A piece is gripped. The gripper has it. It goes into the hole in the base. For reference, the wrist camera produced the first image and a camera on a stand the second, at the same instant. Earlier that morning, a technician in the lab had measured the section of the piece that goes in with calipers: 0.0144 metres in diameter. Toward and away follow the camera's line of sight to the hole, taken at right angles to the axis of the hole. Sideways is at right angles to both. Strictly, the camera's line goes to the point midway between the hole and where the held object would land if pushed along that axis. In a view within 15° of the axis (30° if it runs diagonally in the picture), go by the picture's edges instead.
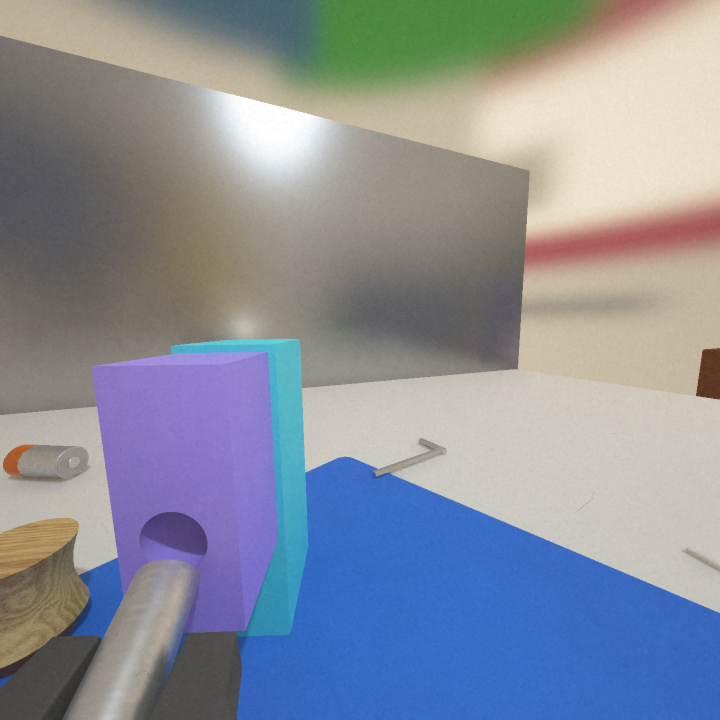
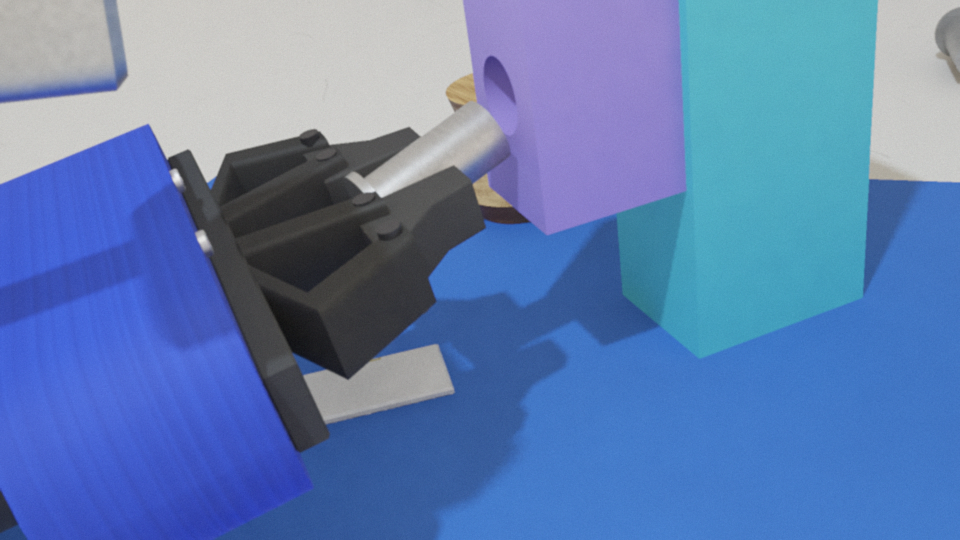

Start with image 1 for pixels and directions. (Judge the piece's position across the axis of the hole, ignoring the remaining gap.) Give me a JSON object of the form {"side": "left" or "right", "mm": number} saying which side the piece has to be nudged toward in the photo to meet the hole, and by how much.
{"side": "left", "mm": 4}
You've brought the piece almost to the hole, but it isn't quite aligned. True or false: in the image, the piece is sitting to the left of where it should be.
False
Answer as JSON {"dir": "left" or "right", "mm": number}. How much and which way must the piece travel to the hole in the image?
{"dir": "left", "mm": 4}
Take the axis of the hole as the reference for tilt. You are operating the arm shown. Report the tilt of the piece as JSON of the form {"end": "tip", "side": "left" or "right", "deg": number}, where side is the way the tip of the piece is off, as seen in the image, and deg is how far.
{"end": "tip", "side": "left", "deg": 17}
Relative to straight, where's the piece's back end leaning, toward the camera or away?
It's leaning away from the camera.
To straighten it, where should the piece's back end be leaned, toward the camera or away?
It should be leaned toward the camera.
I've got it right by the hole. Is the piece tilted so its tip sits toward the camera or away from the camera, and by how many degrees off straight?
Tip toward the camera, 10°
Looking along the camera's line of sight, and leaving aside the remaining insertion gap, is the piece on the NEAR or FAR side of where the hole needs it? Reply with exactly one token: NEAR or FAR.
FAR
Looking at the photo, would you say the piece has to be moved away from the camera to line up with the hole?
No
